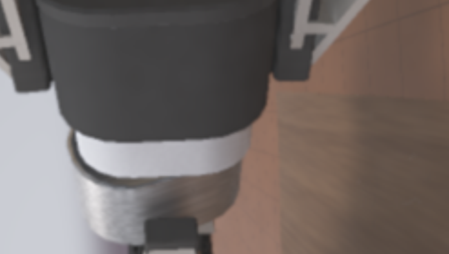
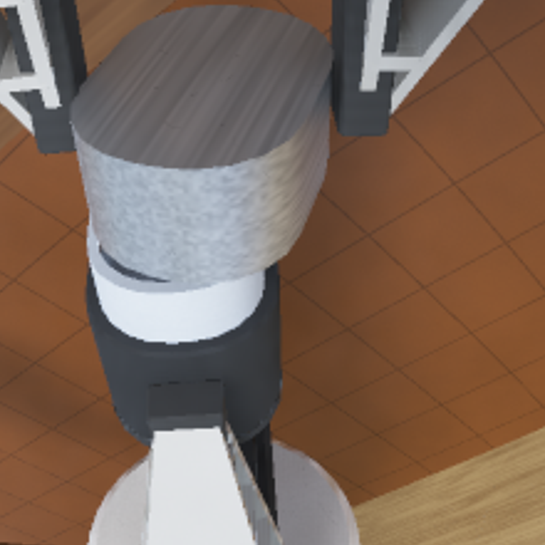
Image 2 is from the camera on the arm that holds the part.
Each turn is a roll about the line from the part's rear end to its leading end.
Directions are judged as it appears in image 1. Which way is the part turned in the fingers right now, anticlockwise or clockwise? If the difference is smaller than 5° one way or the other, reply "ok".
anticlockwise
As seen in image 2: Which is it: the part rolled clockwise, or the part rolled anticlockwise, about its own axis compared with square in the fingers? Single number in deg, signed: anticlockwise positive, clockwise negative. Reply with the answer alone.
-22
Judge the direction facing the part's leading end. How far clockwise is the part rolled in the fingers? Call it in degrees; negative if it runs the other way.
-22
